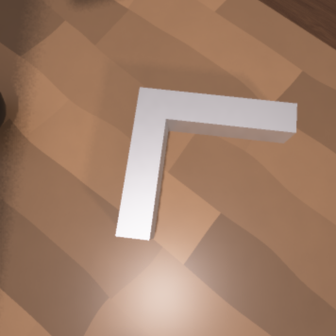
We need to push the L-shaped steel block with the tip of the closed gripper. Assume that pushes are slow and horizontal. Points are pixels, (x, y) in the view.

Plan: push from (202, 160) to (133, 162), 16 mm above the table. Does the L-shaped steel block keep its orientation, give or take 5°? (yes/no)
no
